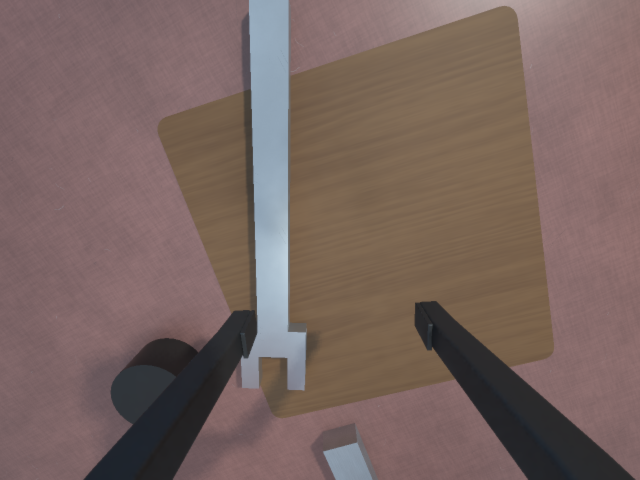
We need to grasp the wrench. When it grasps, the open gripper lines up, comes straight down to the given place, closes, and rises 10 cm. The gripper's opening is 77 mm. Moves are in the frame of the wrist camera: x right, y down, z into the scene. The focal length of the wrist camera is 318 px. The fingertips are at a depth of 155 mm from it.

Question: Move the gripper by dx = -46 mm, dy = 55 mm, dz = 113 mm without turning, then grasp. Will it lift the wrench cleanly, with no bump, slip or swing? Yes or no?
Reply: No

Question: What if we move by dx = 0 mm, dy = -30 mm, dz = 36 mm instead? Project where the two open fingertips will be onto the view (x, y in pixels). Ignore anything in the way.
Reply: [268, 256] and [396, 249]
